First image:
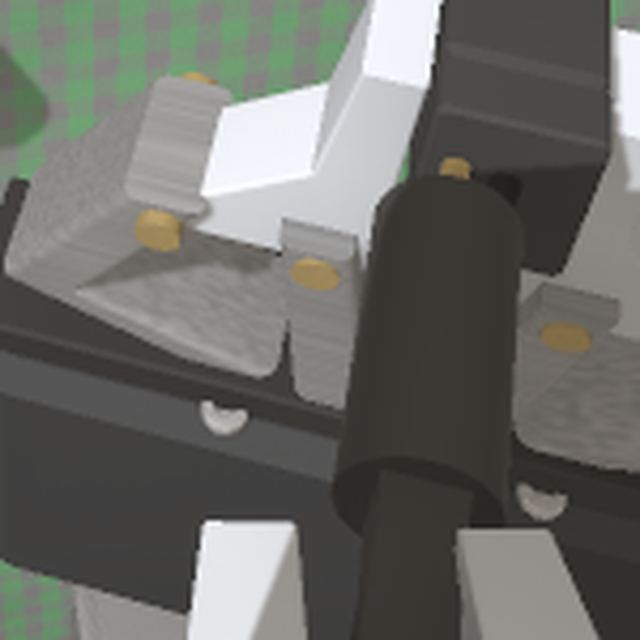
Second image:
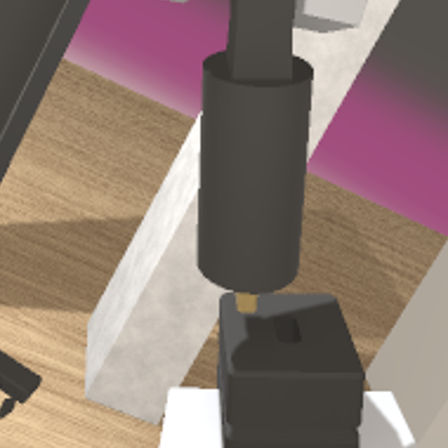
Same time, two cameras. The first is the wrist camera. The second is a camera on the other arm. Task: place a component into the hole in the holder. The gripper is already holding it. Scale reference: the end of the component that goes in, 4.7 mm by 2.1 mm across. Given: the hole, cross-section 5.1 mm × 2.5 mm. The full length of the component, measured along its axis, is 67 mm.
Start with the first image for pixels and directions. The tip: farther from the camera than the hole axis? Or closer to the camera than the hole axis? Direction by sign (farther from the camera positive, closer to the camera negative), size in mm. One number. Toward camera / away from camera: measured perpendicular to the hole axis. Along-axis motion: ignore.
-3
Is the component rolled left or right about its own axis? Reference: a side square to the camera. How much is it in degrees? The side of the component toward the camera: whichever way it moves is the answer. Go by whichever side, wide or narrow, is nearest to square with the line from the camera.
right, 7°
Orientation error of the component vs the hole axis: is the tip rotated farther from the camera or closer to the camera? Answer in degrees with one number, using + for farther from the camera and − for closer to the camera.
-4
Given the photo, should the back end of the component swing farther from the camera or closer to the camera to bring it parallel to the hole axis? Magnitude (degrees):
closer, 4°
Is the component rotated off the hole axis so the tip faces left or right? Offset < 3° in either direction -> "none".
none
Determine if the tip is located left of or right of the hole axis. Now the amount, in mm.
left, 4 mm
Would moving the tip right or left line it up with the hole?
right
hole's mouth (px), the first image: [500, 197]
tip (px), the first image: [452, 177]
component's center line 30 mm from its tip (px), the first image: [409, 574]
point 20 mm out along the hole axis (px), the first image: [487, 425]
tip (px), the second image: [245, 300]
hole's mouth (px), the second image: [287, 329]
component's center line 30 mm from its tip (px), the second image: [259, 25]
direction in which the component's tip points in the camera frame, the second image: [-0.02, 0.95, 0.30]
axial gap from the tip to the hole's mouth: 2 mm
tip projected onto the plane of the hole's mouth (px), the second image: [244, 314]
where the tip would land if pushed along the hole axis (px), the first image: [454, 160]
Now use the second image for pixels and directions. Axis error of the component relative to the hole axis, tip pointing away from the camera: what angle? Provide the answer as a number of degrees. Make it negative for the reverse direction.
4
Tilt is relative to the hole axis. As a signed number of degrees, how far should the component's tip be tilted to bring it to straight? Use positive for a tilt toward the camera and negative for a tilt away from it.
+4°
